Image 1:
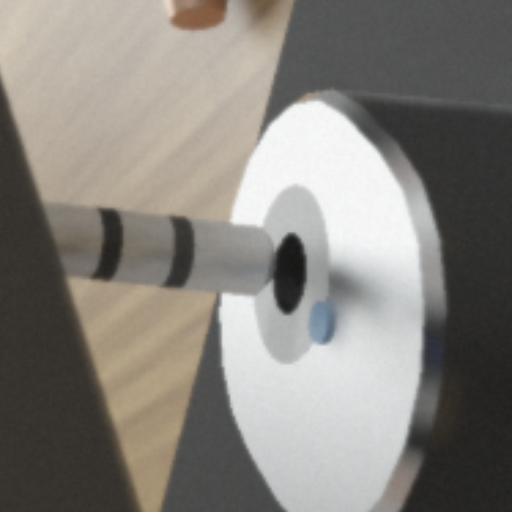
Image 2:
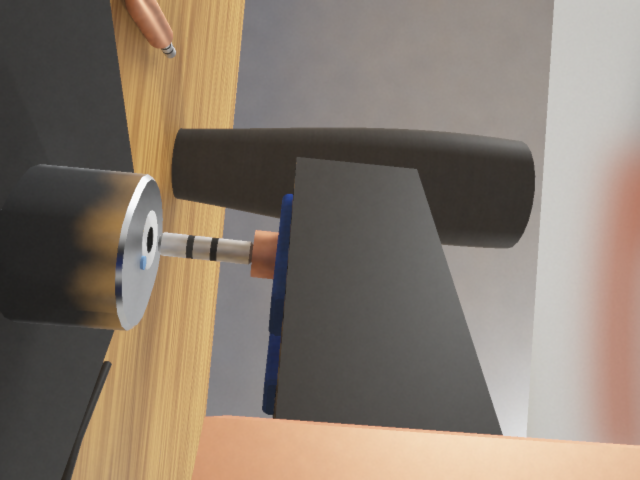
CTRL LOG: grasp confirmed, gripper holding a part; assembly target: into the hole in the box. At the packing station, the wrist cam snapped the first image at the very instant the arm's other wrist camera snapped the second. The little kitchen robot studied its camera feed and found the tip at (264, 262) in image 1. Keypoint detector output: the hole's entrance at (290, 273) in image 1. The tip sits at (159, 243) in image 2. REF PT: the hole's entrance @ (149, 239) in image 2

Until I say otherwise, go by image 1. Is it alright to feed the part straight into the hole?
Yes. It's lined up and straight, so slide it straight in.
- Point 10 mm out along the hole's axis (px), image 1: (88, 256)
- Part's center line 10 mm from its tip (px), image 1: (63, 240)
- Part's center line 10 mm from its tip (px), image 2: (226, 250)
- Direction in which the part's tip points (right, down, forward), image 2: [-0.99, -0.11, -0.07]
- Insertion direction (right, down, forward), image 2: [-0.99, -0.09, -0.06]
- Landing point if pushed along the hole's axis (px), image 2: (150, 242)
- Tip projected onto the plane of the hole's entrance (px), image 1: (293, 264)
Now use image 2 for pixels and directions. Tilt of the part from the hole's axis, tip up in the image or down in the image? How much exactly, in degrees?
1 degree up
